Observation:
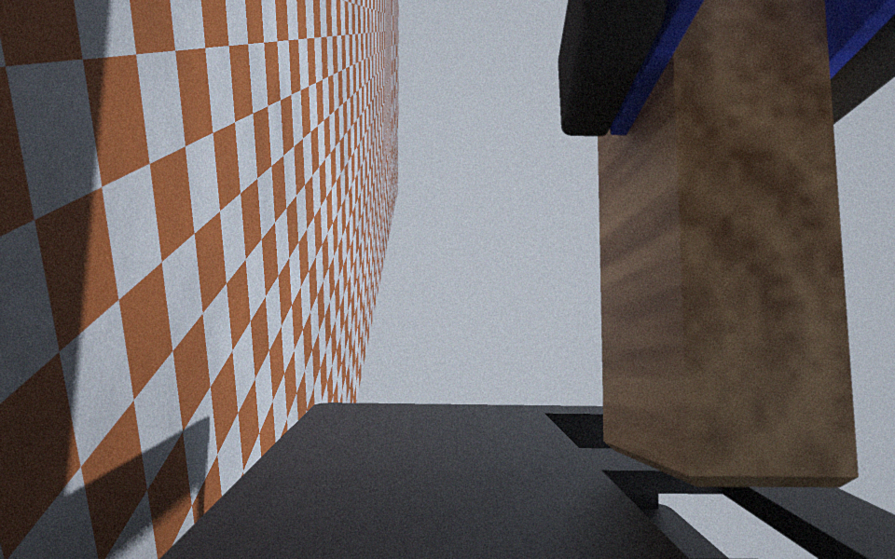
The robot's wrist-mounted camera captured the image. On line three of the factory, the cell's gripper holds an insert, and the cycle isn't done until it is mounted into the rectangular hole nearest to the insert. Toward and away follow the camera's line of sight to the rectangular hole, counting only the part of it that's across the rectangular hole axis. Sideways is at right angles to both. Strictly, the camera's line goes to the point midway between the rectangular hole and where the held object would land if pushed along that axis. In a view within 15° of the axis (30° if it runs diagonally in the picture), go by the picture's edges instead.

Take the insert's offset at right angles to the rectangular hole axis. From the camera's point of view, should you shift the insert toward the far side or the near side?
The near side

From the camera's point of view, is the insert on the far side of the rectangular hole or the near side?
The far side

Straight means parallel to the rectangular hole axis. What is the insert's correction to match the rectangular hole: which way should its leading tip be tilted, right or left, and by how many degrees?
Left, 3 degrees

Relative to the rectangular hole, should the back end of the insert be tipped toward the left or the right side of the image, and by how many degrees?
Toward the right side, 3 degrees

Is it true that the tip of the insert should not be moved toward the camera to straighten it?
Yes
